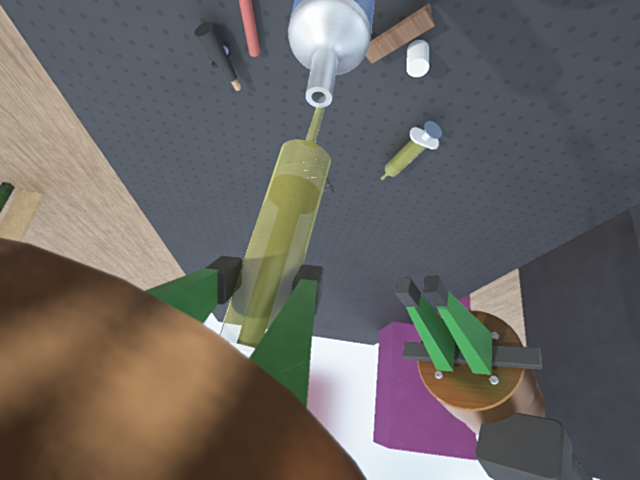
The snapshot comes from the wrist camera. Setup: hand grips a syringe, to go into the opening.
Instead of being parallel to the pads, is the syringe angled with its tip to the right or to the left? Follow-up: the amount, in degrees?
7° right

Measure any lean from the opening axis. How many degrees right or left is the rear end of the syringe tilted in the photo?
6° left.

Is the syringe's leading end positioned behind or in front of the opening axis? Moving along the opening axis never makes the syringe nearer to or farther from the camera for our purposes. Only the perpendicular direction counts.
Behind

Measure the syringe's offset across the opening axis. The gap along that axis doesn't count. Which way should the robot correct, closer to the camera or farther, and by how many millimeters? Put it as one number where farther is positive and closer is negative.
-3.2 mm

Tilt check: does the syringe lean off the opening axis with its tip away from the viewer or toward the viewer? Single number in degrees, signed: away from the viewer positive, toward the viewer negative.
-4

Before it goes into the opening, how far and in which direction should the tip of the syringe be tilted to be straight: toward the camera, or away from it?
4° away from the camera

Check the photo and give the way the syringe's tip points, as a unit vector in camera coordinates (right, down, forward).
[0.24, -0.91, 0.35]

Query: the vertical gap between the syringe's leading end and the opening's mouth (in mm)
1.6

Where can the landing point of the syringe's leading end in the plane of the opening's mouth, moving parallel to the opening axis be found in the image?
(321, 104)

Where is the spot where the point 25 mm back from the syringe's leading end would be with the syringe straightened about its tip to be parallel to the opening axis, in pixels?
(311, 160)
